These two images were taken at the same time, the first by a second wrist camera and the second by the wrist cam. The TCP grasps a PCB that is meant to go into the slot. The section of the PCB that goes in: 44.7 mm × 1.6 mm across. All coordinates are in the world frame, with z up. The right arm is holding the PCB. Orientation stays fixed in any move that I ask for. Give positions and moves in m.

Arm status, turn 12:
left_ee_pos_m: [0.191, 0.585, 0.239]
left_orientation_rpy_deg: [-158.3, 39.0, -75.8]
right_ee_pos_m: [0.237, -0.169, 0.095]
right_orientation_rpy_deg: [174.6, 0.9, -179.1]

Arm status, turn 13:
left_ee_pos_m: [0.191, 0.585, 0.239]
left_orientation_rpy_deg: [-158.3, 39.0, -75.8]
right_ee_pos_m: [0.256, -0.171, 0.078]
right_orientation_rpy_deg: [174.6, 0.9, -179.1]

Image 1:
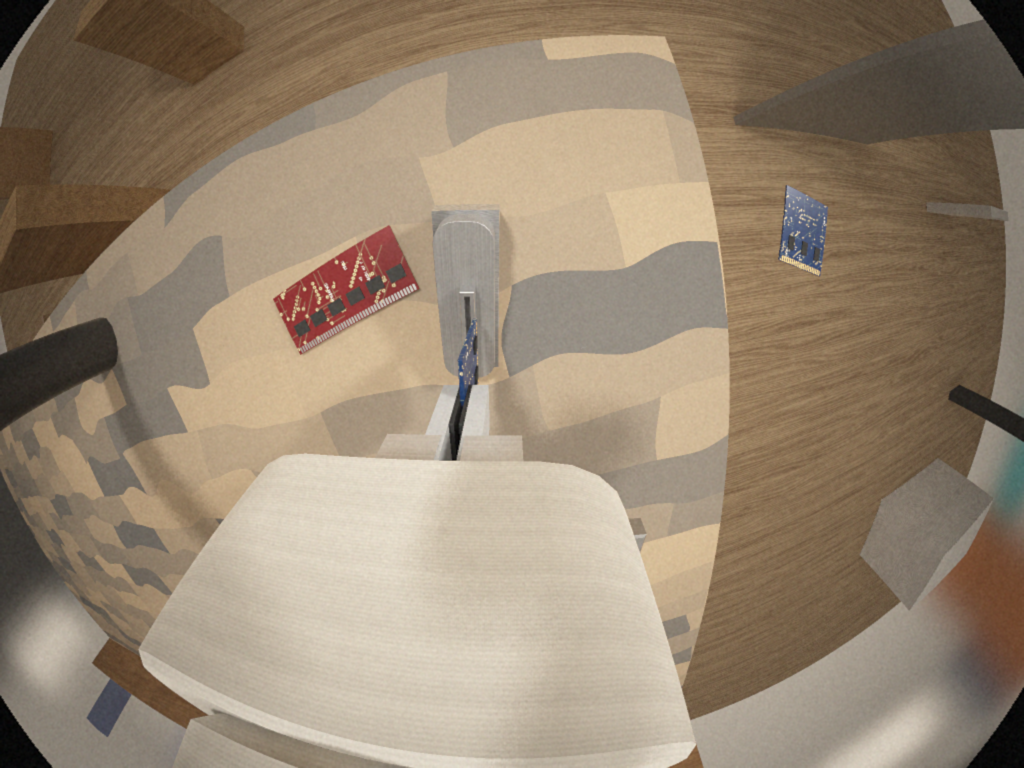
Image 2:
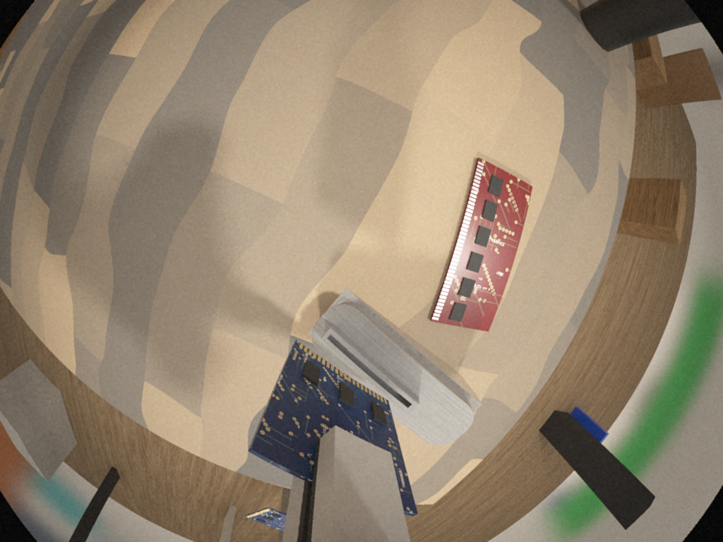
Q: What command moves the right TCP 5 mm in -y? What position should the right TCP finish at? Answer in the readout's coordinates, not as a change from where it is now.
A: [0.256, -0.176, 0.078]
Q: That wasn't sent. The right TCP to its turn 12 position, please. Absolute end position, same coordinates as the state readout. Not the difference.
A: [0.237, -0.169, 0.095]
